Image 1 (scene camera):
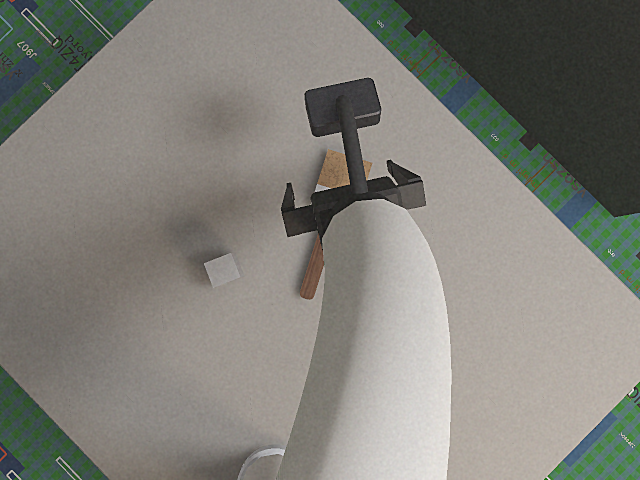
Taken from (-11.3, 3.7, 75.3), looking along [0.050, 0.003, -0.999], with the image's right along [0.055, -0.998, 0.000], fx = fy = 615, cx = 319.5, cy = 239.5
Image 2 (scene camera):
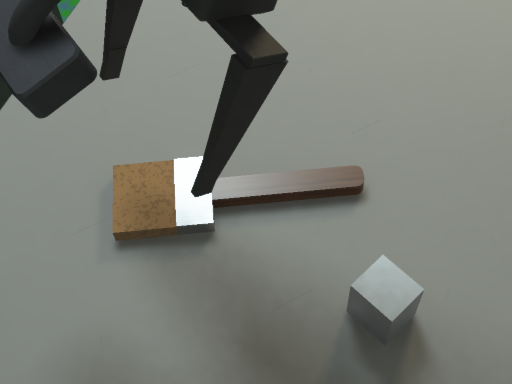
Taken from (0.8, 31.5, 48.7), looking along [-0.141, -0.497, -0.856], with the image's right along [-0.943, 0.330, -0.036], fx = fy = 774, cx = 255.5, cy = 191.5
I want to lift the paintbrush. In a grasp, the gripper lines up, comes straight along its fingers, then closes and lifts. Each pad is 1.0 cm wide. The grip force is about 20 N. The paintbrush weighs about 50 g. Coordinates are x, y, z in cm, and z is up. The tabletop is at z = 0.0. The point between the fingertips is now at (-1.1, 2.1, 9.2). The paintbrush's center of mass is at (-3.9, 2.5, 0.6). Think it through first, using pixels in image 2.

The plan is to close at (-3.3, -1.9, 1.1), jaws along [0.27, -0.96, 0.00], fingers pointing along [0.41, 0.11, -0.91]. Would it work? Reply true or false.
Open fingertips: (147, 101) and (221, 195)
Their height above the table: 1.1 cm
Way in: a finger hits the paintbrush at (233, 194).
Answer: false
